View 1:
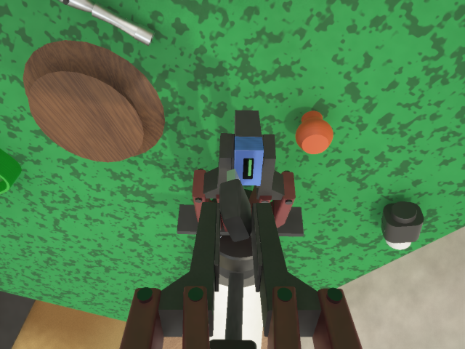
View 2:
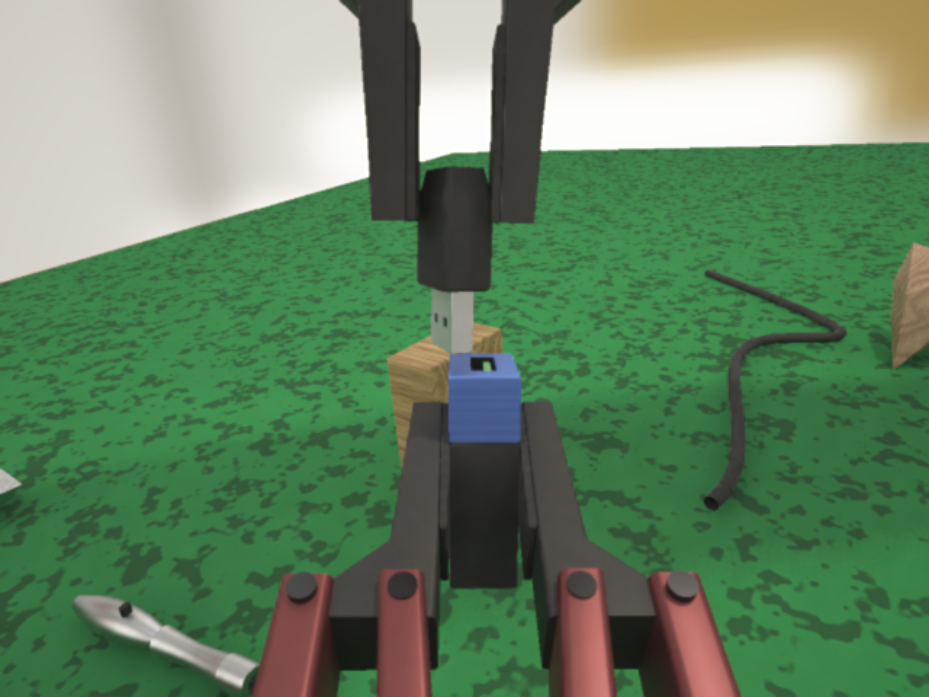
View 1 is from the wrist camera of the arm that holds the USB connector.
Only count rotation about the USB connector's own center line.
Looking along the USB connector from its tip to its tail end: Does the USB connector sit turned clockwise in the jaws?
yes
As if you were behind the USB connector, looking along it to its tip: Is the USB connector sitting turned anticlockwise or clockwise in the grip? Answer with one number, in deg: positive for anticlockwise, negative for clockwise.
21
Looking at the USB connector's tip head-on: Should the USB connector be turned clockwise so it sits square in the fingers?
no
